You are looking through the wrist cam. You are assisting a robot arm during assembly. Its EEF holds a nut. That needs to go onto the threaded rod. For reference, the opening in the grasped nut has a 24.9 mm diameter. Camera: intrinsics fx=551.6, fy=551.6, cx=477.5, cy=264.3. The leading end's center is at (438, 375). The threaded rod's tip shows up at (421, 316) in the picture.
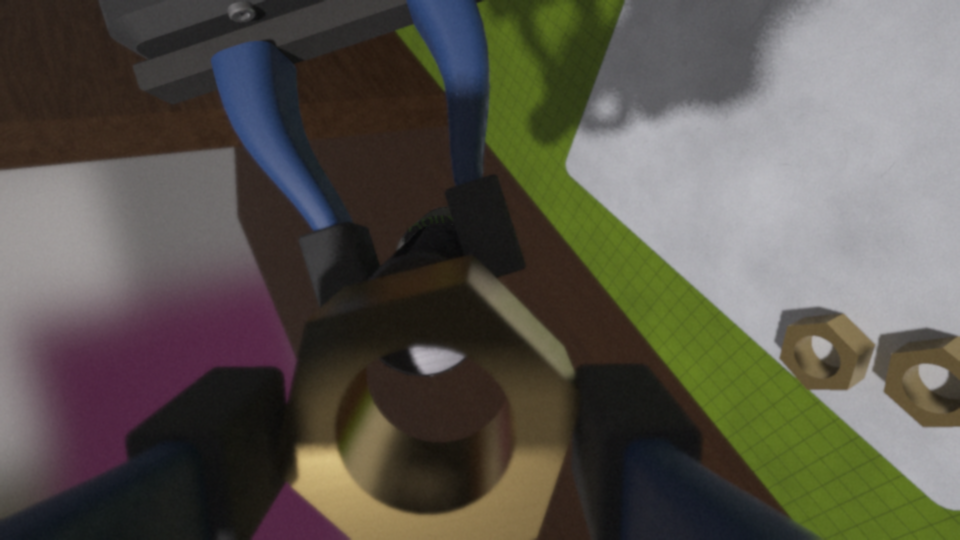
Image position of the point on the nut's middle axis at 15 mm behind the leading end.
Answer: (429, 415)
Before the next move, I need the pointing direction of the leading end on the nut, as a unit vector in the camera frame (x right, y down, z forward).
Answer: [0.02, -0.19, 0.98]
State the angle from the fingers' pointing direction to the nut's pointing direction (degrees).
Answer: 1
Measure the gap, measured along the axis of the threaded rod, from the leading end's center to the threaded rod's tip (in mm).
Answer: 5.9
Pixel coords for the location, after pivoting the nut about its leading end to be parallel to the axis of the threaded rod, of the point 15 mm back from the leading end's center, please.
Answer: (432, 412)
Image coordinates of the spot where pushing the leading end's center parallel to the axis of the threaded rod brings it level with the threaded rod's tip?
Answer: (440, 364)
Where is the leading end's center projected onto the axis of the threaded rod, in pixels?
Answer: (418, 324)
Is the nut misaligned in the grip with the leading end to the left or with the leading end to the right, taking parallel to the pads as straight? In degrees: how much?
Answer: 1° right
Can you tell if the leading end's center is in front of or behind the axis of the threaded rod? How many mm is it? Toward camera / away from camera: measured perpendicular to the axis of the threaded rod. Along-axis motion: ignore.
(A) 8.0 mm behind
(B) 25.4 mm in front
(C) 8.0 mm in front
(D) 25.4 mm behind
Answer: A
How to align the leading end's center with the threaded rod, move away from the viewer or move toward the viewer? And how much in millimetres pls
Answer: 8.0 mm toward
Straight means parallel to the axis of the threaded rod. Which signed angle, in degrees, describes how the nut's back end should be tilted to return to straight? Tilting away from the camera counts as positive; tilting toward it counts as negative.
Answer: -2°
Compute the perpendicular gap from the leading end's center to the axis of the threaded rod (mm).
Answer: 9.7
